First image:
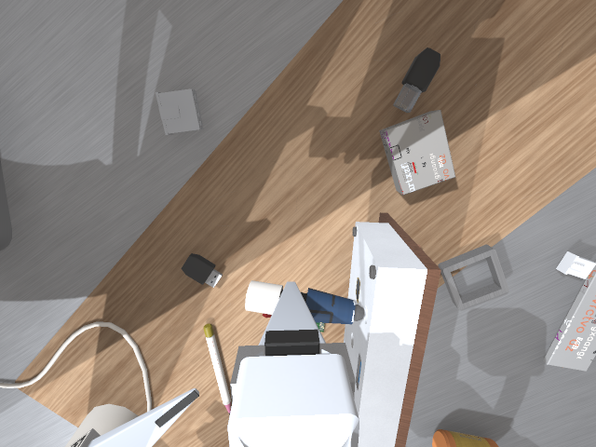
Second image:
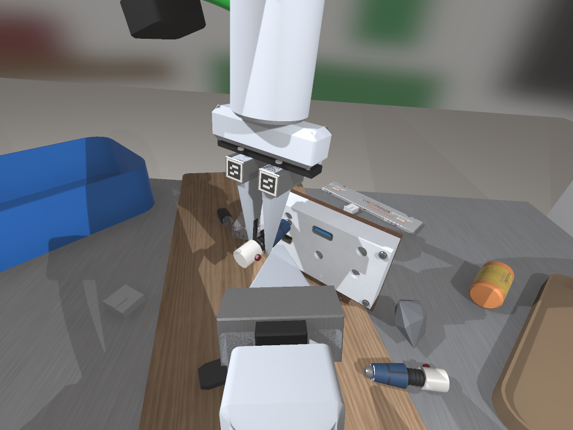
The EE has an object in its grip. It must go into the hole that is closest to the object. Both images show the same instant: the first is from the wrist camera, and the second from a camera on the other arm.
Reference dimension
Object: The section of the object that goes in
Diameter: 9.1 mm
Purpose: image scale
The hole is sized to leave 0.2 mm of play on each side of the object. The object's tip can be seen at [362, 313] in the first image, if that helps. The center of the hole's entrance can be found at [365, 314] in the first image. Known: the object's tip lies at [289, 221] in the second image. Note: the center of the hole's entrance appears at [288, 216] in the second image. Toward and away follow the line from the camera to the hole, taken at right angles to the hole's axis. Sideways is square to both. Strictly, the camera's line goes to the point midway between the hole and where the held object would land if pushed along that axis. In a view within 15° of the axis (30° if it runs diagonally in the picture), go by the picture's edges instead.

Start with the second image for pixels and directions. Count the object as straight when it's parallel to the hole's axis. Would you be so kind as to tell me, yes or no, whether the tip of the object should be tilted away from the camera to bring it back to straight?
Yes
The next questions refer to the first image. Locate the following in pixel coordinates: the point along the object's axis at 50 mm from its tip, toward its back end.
[275, 299]
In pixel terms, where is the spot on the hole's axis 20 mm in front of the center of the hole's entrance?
[328, 312]
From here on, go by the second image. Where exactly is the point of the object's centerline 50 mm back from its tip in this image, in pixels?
[253, 249]
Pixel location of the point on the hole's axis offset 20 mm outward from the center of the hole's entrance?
[275, 226]
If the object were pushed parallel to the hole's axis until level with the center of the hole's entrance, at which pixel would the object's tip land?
[289, 221]
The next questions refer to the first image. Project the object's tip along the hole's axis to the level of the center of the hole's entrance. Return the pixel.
[363, 313]
